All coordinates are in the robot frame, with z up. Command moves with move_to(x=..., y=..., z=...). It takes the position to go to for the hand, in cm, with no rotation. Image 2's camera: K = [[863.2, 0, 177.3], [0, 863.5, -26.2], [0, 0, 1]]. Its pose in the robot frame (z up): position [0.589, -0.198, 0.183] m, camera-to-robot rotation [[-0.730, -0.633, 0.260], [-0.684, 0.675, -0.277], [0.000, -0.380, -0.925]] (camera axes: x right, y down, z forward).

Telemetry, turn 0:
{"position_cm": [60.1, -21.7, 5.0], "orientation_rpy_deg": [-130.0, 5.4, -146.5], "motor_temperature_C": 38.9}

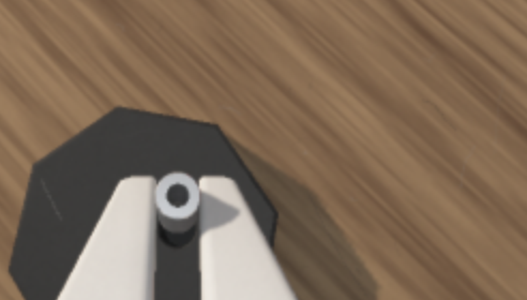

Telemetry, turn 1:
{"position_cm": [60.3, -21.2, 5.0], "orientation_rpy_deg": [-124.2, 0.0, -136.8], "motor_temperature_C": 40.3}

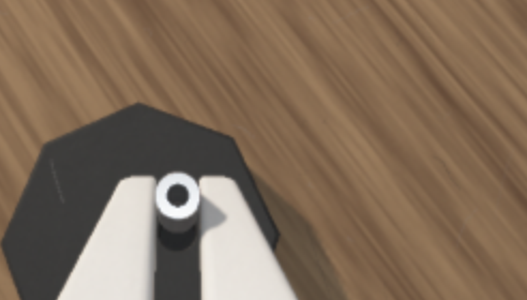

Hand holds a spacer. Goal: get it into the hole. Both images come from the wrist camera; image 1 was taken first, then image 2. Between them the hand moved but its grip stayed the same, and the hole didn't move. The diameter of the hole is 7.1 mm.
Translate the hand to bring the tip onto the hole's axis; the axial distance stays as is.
move_to(x=60.3, y=-21.2, z=5.0)
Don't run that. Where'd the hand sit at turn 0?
[60.1, -21.7, 5.0]
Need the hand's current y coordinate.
-21.2 cm
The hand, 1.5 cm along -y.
move_to(x=60.3, y=-22.7, z=5.0)
